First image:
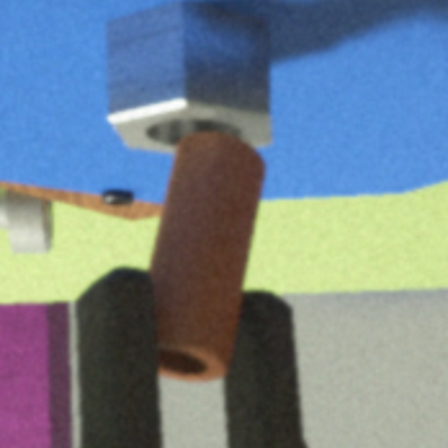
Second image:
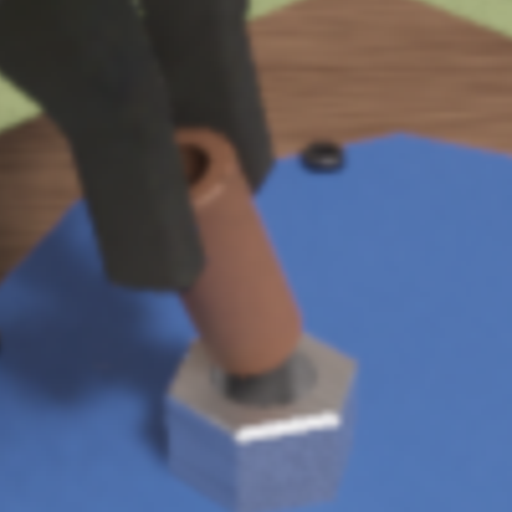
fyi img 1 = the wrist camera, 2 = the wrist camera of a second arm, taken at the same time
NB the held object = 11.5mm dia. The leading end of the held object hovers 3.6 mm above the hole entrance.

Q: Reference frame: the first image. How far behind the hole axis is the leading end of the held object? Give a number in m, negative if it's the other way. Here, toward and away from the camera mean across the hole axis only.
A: -0.001
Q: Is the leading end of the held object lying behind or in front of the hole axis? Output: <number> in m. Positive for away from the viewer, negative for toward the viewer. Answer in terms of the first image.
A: -0.001
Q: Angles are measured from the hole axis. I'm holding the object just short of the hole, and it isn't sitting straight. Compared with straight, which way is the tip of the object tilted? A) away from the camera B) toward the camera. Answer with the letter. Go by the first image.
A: A
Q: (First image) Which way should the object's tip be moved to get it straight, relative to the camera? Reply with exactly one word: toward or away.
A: toward
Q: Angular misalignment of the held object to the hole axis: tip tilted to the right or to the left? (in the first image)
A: right
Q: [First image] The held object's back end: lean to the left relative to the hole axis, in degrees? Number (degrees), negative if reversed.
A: 12
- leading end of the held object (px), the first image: (221, 161)
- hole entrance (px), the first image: (194, 134)
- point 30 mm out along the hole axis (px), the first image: (200, 376)
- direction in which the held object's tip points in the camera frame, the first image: [0.14, -0.93, 0.35]
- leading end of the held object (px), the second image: (253, 333)
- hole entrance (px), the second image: (263, 375)
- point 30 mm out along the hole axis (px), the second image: (267, 138)
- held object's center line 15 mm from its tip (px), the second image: (213, 247)
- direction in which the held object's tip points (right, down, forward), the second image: [0.22, 0.63, 0.75]
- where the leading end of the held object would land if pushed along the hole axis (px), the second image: (253, 359)
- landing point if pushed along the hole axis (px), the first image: (220, 133)
